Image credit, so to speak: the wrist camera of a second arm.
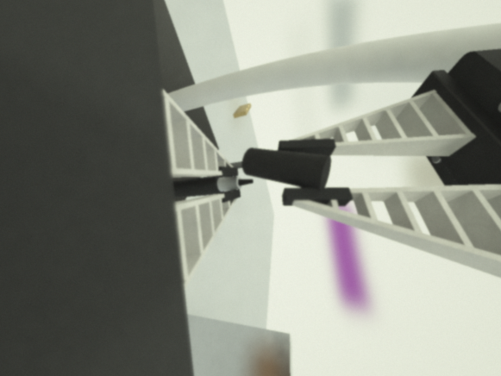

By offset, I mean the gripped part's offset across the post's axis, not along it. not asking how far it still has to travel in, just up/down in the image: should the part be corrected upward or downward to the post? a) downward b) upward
a

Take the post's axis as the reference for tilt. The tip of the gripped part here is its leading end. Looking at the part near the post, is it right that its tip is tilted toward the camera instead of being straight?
No

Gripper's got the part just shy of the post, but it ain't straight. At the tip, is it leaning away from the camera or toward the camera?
Away

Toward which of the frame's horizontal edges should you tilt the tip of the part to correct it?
Toward the bottom edge

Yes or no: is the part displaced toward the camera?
Yes

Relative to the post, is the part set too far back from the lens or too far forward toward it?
Too far forward toward the lens, 19.9 mm.
